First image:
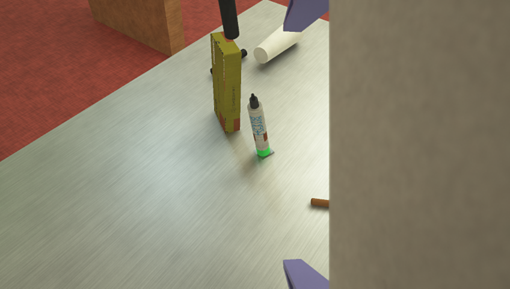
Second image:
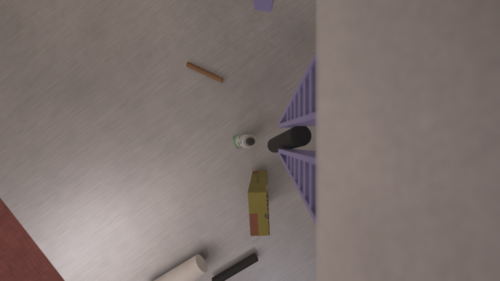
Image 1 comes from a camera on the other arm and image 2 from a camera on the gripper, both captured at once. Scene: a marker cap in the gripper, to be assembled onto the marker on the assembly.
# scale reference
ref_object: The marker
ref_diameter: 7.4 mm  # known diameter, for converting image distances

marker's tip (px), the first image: (252, 94)
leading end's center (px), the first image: (232, 34)
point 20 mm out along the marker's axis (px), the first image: (248, 75)
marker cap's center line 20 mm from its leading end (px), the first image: (227, 8)
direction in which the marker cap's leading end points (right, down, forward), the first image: [0.08, 0.50, 0.86]
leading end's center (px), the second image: (274, 145)
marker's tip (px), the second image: (252, 141)
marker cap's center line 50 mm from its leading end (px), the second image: (296, 137)
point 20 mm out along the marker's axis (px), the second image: (256, 141)
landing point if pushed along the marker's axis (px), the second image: (258, 143)
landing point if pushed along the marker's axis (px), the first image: (245, 95)
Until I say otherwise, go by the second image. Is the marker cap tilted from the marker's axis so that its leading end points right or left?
right
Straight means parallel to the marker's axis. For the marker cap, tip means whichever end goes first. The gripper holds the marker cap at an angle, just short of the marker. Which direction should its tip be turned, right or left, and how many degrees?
Left, 2 degrees
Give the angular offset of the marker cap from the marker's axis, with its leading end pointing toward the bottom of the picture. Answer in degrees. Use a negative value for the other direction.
6
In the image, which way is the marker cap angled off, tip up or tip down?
Tip down
